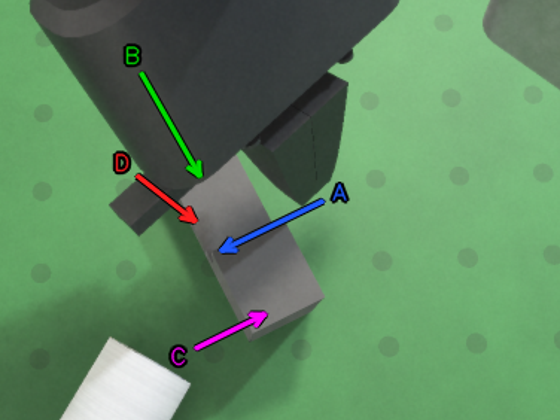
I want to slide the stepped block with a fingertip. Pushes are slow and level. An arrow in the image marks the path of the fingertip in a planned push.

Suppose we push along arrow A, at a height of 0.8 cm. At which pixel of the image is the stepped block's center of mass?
(248, 255)

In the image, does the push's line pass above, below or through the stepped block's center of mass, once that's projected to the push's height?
Above it

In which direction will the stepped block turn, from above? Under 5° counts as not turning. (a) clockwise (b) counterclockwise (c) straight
b
